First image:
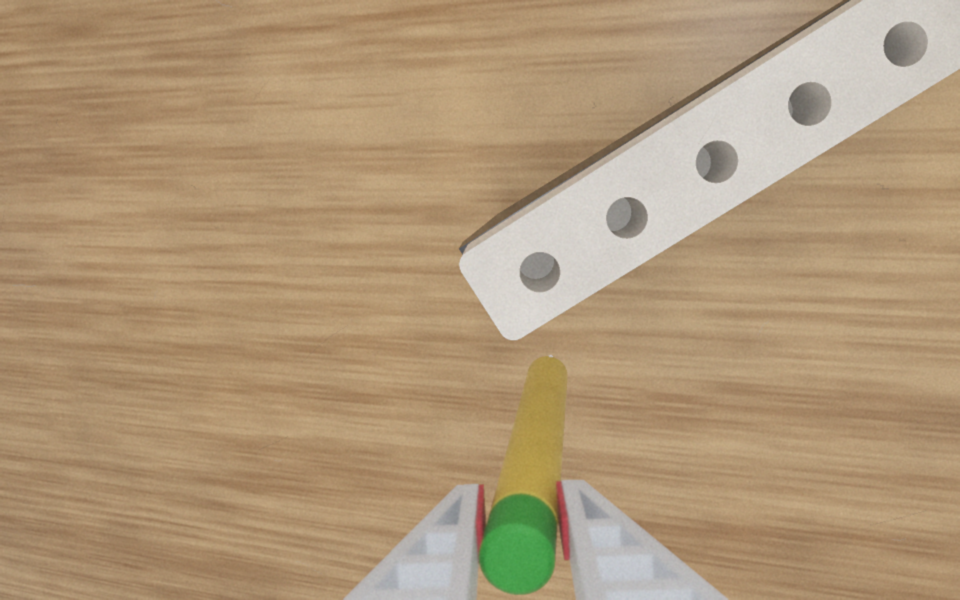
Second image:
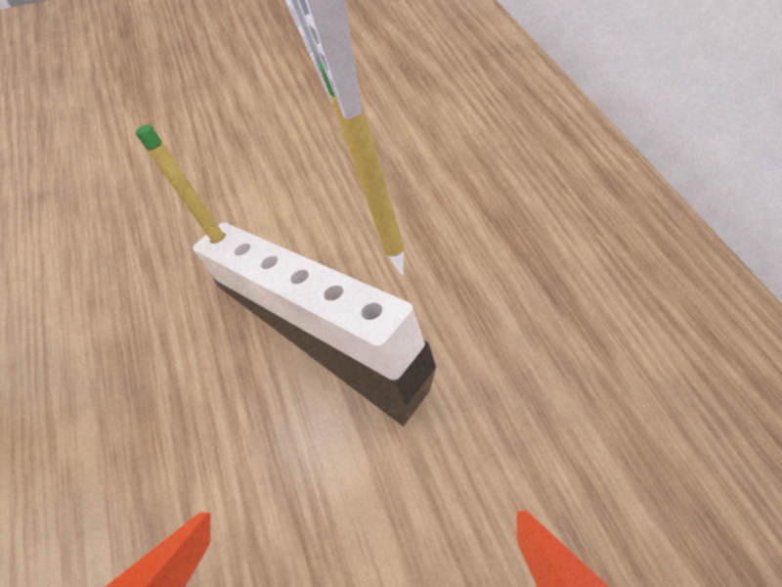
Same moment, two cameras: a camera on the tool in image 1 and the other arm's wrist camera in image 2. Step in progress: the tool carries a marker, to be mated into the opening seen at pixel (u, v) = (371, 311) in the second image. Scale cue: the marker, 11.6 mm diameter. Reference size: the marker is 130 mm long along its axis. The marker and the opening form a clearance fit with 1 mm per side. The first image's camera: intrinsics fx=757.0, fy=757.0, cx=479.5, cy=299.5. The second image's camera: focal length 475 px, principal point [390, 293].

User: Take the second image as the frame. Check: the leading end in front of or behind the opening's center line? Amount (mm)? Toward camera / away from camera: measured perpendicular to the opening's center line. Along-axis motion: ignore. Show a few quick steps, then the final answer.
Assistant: Leading end at [402, 274], opening at [371, 311]
Gap along the axis ≈ 15.5 mm
Pushed straight in, it lands at [408, 291]
Its miss has a component of 5.3 px away from the viewer
Scale that way ≈ 1.19 px/mm
Offset = 5.3 / 1.19 = 4.5 mm
Final answer: behind, 4.5 mm
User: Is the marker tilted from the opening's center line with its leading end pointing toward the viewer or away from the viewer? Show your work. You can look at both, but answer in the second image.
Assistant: If it were straight, the marker would be seen about 46° from end-on
It's seen about 40° from end-on
Its tail end leans 46 - 40 = 6° toward the viewer, so its leading end points away from the viewer
Final answer: away
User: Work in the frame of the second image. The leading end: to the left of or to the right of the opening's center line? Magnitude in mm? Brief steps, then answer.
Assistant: Leading end at [402, 274], opening at [371, 311]
Gap along the axis ≈ 15.5 mm
Pushed straight in, it lands at [408, 291]
Its miss has a component of 40.9 px to the right
Scale that way ≈ 1.64 px/mm
Offset = 40.9 / 1.64 = 24.9 mm
Final answer: right, 24.9 mm
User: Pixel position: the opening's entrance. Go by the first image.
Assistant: [539, 272]
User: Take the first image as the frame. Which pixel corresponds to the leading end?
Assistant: [550, 356]
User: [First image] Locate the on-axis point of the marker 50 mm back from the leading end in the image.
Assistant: [542, 403]
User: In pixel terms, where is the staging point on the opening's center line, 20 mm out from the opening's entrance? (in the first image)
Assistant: [542, 280]
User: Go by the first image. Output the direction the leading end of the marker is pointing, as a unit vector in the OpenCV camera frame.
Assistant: [0.13, -0.16, 0.98]
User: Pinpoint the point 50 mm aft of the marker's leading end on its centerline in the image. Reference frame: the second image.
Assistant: [382, 213]
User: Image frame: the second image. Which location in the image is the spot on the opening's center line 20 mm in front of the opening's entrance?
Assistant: [362, 289]
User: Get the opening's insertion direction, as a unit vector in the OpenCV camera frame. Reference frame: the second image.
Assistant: [0.25, 0.65, 0.72]
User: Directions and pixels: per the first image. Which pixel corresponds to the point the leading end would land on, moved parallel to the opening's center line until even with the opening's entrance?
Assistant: [547, 345]
